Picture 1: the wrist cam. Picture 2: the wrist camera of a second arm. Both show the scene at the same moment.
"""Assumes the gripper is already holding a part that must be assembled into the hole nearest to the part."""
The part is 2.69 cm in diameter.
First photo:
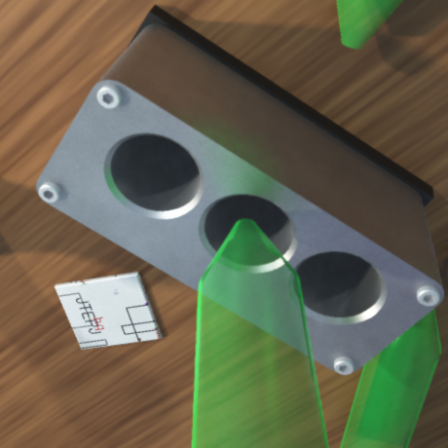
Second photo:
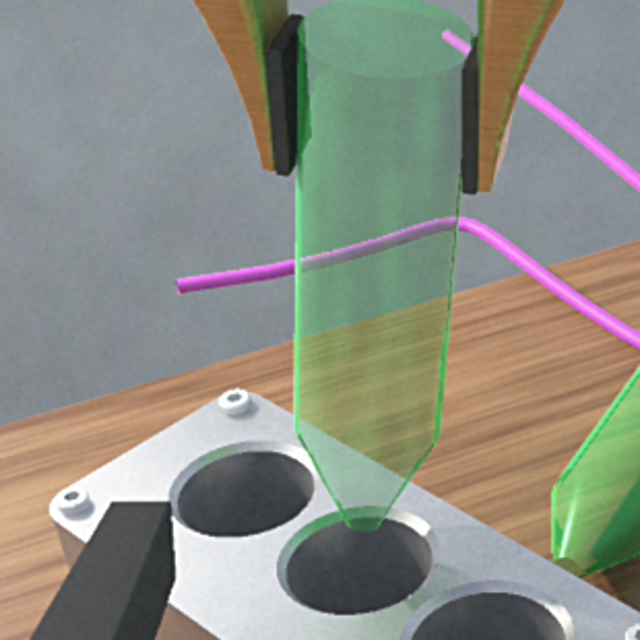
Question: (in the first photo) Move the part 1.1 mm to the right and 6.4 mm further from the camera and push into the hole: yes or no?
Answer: No. Tilt the part's tail end 10 deg to the left, pivoting on its tip. Then make that move, and guide it straight in.
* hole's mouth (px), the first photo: (247, 234)
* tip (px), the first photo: (245, 227)
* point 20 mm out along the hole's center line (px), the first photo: (238, 283)
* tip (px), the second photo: (362, 520)
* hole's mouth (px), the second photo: (357, 558)
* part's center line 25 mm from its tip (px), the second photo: (367, 419)
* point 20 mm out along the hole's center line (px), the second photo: (343, 477)
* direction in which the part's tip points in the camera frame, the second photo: [-0.07, 0.74, 0.67]
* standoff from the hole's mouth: 4.2 mm
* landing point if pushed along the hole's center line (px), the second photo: (365, 536)
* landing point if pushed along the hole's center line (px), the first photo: (247, 218)
